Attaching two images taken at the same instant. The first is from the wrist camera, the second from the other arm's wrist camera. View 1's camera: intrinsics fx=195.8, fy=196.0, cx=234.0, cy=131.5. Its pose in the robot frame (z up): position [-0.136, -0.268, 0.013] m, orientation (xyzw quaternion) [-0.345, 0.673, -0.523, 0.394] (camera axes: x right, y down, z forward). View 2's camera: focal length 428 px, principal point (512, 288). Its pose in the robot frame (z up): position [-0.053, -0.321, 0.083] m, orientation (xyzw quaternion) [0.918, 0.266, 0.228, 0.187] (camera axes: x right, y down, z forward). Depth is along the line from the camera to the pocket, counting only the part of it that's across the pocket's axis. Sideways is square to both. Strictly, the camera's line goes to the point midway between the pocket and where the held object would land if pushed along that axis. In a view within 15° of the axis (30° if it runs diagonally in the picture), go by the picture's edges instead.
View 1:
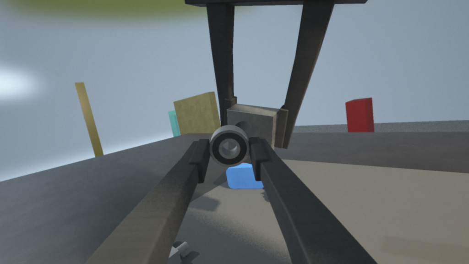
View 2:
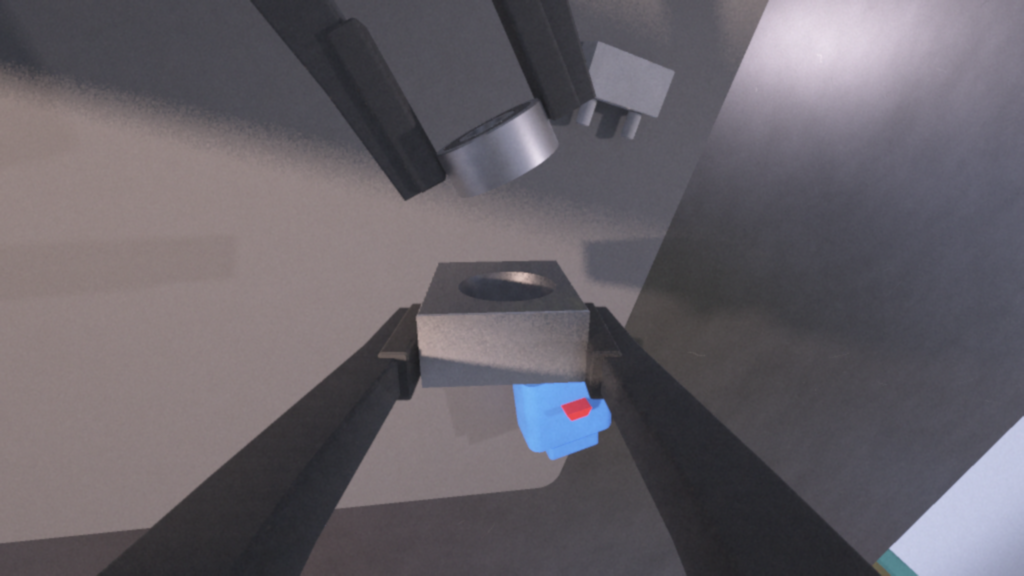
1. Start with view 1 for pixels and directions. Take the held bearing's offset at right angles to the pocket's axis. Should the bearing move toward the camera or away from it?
away

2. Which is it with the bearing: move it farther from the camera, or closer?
Move it farther from the camera, 7 mm.

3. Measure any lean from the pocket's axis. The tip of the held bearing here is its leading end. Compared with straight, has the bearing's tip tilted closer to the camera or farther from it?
Farther from the camera.

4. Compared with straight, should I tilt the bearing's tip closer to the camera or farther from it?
Closer to the camera.

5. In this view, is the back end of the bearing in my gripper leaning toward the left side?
No

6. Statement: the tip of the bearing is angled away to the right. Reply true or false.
false
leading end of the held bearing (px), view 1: (229, 143)
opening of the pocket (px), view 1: (246, 136)
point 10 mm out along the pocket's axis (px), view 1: (242, 141)
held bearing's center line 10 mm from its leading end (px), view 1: (229, 148)
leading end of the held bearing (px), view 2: (507, 168)
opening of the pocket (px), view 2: (507, 285)
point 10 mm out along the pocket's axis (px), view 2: (507, 250)
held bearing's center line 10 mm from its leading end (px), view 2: (487, 129)
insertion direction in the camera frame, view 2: [0.00, 0.95, 0.31]
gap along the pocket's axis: 32 mm
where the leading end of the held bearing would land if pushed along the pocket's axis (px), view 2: (508, 295)
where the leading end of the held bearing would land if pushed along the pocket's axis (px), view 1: (247, 126)
